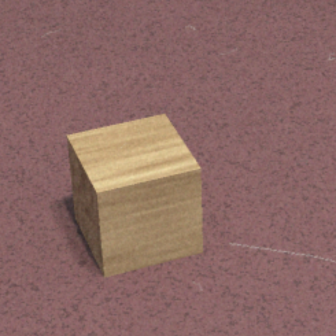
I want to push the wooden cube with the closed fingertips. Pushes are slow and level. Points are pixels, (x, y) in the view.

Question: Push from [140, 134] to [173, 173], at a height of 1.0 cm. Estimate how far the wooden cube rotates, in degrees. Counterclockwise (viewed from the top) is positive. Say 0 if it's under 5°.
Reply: -14
